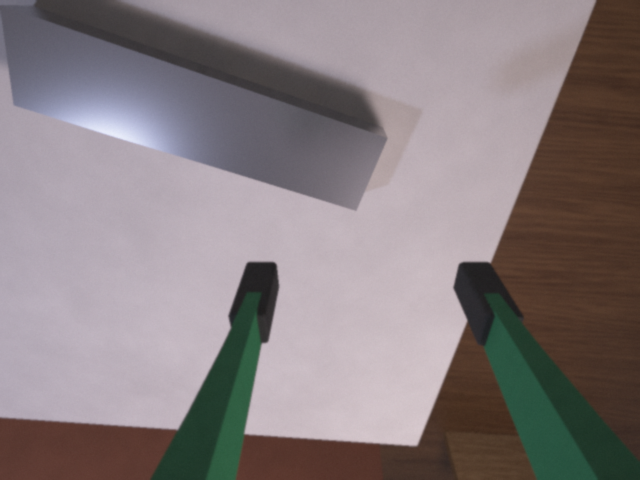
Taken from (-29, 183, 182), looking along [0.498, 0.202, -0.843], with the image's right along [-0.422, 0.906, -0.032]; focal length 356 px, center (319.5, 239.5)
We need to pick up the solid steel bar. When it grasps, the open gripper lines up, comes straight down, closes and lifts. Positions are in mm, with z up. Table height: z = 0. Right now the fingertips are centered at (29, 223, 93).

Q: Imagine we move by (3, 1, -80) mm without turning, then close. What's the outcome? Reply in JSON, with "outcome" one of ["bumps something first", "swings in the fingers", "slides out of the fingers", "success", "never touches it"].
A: {"outcome": "bumps something first"}
